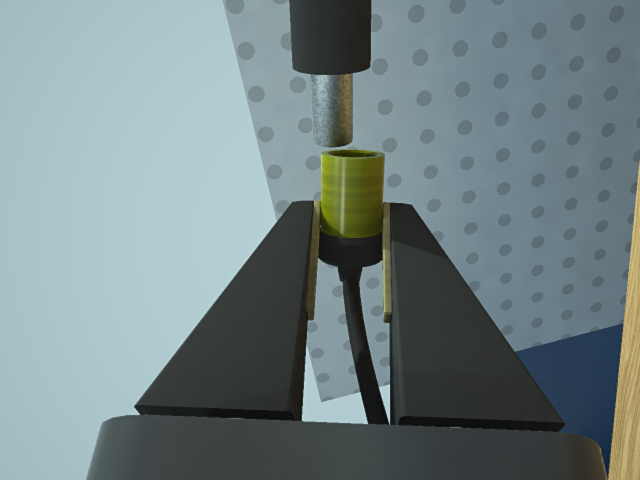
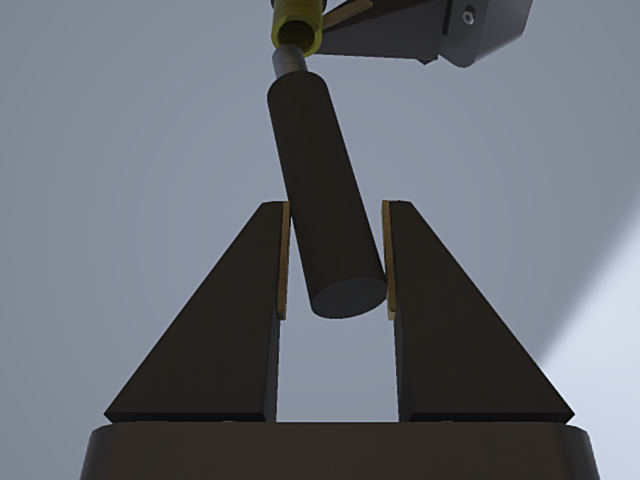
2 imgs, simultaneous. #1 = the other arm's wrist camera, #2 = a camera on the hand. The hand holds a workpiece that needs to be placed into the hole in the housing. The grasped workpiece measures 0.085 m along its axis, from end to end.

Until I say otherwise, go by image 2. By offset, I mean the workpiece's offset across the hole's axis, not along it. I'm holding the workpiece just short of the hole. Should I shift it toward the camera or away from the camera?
I should shift it toward the camera.
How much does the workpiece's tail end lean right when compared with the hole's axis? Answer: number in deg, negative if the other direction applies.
+12
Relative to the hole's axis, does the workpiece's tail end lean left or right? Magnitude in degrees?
right, 12°
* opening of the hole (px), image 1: x=353, y=153
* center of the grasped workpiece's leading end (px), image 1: x=332, y=140
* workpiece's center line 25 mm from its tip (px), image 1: x=330, y=32
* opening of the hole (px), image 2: x=296, y=37
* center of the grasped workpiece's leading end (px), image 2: x=287, y=56
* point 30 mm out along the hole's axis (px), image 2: x=292, y=105
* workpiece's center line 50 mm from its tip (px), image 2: x=319, y=180
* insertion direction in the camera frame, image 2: [0.01, -0.80, 0.59]
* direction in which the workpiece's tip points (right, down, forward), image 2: [-0.20, -0.80, 0.56]
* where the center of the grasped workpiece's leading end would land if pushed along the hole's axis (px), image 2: x=287, y=51
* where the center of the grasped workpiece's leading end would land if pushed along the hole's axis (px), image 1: x=332, y=151
